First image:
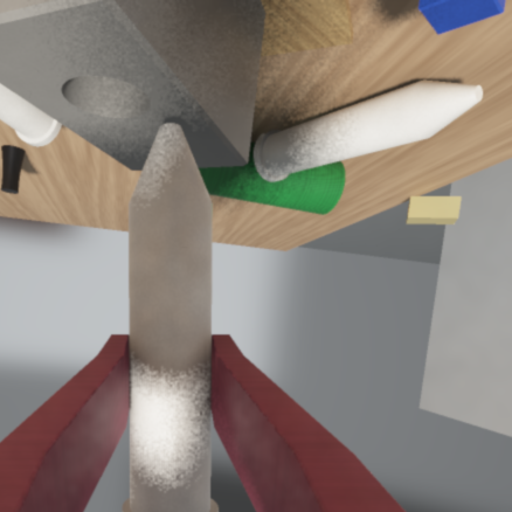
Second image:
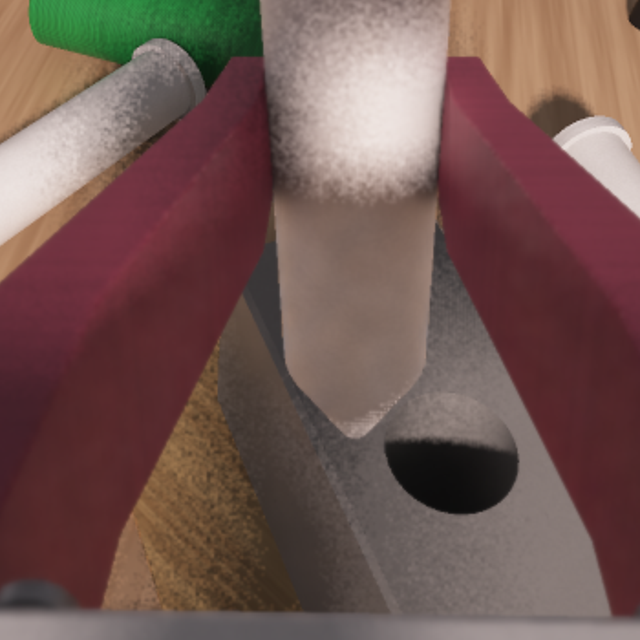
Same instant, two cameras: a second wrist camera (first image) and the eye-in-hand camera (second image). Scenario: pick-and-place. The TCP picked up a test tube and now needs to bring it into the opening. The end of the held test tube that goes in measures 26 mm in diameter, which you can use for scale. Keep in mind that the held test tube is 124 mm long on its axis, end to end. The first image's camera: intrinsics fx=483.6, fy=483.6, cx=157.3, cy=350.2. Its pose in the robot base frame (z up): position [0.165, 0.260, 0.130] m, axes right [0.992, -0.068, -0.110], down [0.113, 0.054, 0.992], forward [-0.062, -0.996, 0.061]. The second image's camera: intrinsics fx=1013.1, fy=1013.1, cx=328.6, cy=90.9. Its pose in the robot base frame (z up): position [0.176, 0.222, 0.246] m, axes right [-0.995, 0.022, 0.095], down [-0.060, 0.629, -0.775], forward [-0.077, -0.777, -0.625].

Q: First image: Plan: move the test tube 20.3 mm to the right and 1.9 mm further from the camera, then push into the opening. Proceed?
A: No. That move goes the wrong way. Tilt the test tube's rear end 6 degrees to the left, pivoting on its leading end. Shift the test tube 20.3 mm to the left and 1.9 mm further from the camera. Then slide it straight in.
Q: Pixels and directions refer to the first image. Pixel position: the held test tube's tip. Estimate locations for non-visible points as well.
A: (170, 127)
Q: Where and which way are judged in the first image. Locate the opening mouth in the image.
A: (106, 98)
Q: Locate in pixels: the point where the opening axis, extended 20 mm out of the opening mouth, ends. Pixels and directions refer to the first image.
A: (99, 165)
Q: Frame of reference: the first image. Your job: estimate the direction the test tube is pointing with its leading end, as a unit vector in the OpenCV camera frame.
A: [0.00, -1.00, -0.07]
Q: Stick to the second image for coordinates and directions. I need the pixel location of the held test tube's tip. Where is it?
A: (354, 423)
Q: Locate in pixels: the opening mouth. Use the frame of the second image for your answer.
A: (451, 450)
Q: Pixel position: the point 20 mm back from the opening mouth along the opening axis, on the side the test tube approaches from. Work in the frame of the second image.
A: (469, 391)
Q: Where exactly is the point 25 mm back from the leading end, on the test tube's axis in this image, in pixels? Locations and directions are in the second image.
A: (355, 343)
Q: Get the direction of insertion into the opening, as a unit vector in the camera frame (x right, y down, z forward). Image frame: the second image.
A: [-0.09, 0.78, 0.62]
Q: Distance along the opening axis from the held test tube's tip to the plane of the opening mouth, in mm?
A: 6.4 mm
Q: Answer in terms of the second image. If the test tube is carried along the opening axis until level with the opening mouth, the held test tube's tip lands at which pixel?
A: (351, 441)
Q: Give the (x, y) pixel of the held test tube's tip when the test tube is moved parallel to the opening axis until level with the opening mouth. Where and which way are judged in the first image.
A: (172, 105)
